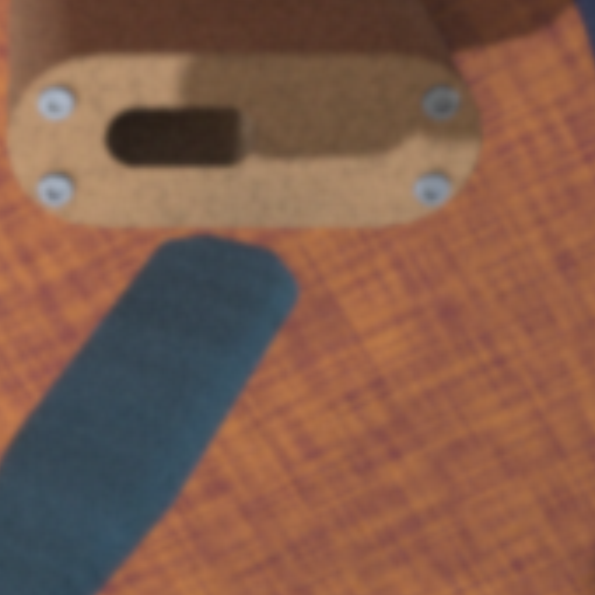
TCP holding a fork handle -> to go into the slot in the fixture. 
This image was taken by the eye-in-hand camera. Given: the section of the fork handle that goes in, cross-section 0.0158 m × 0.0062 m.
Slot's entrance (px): [180, 137]
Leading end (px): [238, 255]
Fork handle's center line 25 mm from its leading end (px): [145, 390]
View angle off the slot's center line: 26.7°
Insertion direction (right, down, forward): [0.00, -0.40, 0.92]
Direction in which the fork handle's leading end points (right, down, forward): [0.44, -0.41, 0.80]
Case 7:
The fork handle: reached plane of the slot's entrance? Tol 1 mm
No
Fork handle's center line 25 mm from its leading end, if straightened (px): [269, 393]
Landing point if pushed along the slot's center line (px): [217, 163]
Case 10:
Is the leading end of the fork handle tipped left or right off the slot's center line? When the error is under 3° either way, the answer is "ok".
Right
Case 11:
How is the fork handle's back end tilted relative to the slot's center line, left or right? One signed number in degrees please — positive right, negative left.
-26.6
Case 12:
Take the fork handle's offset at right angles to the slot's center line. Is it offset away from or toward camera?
Away
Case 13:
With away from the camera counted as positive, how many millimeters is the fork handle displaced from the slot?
4.2 mm
